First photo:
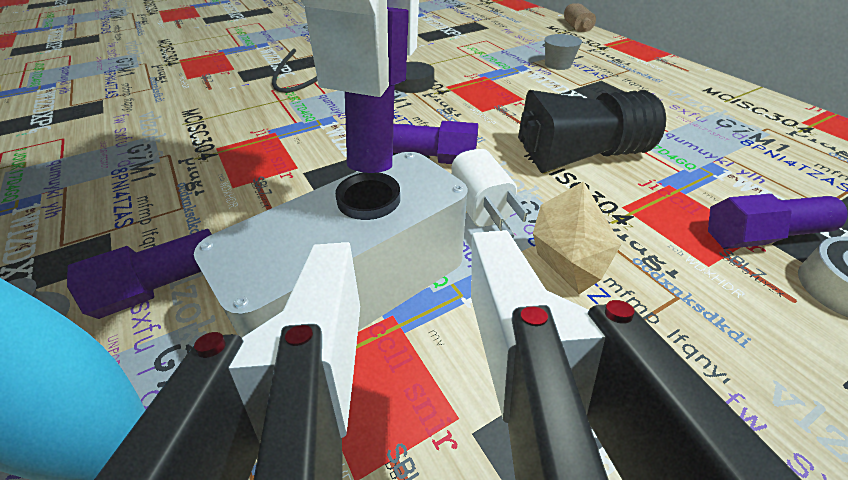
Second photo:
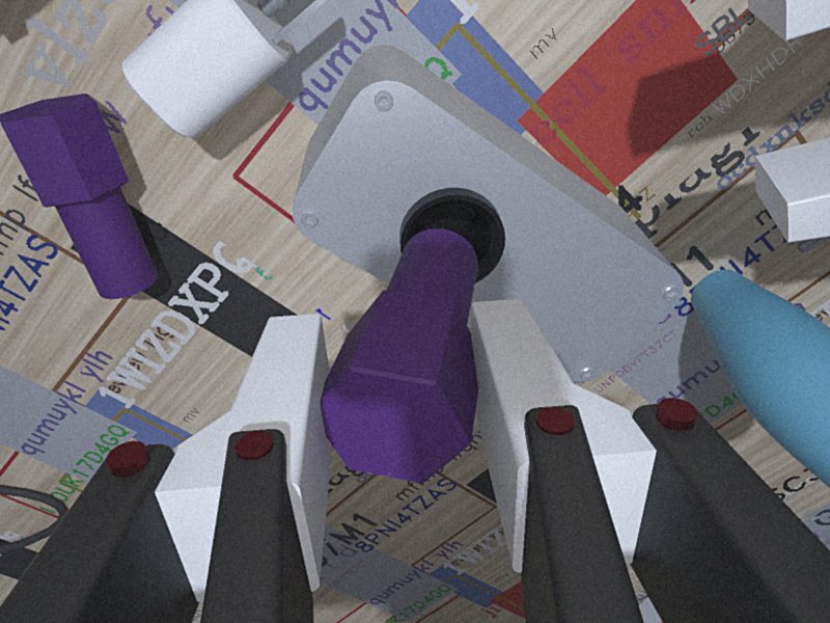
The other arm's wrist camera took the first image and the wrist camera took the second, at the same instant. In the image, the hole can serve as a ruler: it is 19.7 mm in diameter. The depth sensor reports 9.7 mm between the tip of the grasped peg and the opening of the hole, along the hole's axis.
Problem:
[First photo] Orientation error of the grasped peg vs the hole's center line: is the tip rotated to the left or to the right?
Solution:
left
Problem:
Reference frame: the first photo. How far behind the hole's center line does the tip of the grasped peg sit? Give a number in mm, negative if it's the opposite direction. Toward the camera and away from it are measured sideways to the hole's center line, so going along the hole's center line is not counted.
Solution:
3.8
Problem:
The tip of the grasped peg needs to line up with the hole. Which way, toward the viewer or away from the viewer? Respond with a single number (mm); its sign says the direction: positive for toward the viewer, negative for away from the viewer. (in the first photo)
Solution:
3.8
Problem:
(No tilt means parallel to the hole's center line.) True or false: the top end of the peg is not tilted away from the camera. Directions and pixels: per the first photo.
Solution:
False
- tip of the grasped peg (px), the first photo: [369, 164]
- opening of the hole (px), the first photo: [367, 190]
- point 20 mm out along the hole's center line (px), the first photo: [362, 147]
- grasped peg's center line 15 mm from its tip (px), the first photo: [369, 126]
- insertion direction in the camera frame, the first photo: [0.01, 0.72, 0.69]
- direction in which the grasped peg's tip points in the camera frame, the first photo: [-0.06, 0.86, 0.51]
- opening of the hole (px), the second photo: [453, 244]
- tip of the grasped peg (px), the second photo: [439, 263]
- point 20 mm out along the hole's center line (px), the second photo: [464, 286]
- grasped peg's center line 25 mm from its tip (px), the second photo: [420, 324]
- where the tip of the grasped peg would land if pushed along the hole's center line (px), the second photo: [435, 244]
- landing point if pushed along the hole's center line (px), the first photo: [372, 184]
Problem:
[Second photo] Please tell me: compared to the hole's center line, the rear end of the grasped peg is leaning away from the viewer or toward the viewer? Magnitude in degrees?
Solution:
3.6 deg toward
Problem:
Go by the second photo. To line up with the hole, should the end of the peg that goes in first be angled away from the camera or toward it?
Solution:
toward
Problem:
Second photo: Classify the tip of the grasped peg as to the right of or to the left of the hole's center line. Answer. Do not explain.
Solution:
left
